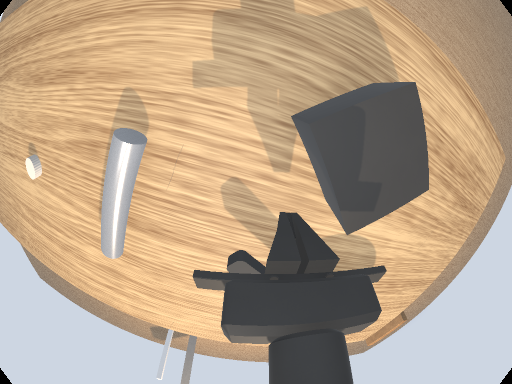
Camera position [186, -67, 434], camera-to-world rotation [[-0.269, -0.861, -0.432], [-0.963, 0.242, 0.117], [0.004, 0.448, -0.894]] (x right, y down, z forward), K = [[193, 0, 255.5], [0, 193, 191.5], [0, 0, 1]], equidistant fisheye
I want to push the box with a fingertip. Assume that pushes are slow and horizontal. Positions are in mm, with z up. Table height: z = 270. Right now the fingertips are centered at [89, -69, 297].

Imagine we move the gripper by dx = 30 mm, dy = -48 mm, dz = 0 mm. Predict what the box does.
It slides along with almost no turn.

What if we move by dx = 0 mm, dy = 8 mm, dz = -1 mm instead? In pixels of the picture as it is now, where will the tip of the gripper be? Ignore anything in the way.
[277, 218]
